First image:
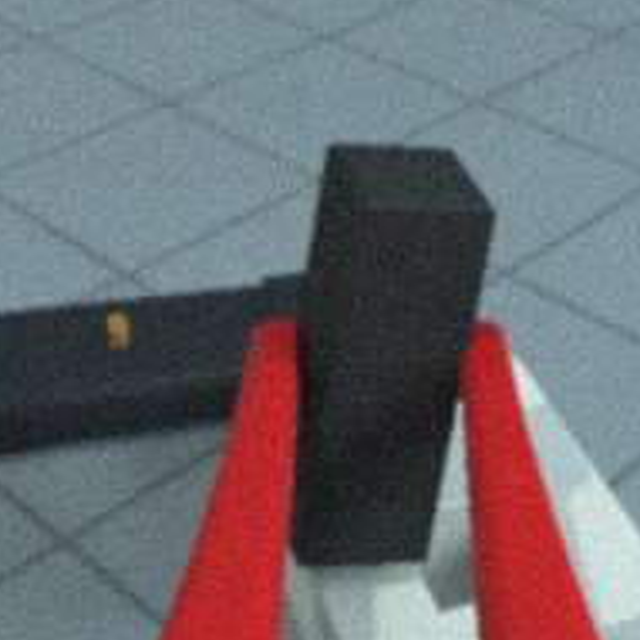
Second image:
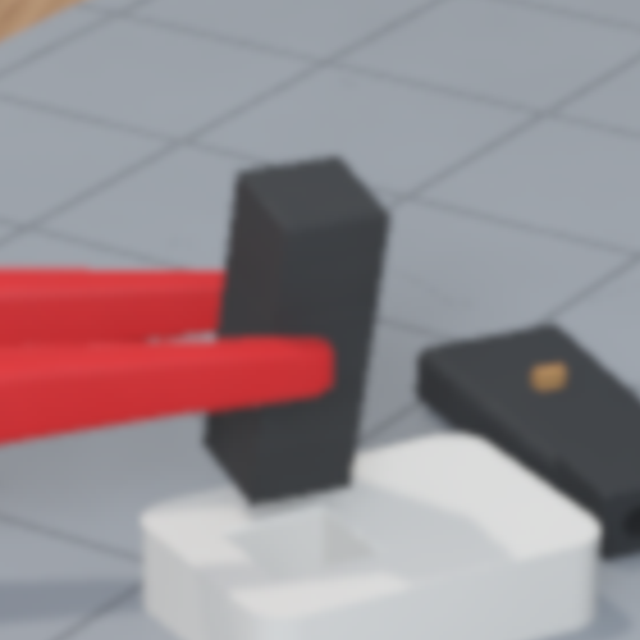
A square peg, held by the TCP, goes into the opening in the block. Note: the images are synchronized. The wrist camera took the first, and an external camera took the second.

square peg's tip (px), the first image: (344, 526)
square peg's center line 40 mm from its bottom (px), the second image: (311, 208)
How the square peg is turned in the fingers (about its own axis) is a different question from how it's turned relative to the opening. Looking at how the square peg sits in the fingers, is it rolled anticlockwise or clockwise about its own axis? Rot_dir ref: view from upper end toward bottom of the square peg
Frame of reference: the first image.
anticlockwise
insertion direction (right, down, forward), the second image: [0.01, 0.88, 0.47]
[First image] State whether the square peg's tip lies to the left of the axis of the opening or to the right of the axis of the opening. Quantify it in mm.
left, 15 mm
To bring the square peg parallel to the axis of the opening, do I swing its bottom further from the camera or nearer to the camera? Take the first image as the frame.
further
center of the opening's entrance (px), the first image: (478, 547)
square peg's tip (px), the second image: (275, 470)
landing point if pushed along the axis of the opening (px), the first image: (344, 549)
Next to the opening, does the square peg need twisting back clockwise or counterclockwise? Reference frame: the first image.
counterclockwise
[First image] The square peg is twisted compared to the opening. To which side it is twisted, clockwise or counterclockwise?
Clockwise
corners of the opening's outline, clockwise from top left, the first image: (393, 518), (514, 490), (567, 577), (439, 609)
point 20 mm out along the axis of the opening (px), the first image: (481, 394)
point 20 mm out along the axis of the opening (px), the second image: (301, 399)
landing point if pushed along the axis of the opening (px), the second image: (275, 492)
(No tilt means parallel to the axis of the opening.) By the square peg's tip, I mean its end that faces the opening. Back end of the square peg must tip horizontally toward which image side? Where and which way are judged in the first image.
Left
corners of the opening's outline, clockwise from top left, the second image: (220, 532), (322, 507), (381, 551), (278, 577)
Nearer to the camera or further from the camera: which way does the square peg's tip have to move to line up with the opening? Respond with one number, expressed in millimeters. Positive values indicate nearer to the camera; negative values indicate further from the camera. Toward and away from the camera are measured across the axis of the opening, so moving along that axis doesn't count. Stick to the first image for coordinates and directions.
-1
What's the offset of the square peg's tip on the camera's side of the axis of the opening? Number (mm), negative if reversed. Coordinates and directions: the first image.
1
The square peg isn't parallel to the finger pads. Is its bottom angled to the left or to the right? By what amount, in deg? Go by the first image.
left, 10°
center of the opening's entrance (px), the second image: (300, 541)
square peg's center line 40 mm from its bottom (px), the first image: (406, 197)
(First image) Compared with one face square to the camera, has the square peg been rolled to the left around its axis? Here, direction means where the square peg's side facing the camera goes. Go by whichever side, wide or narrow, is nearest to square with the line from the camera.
no
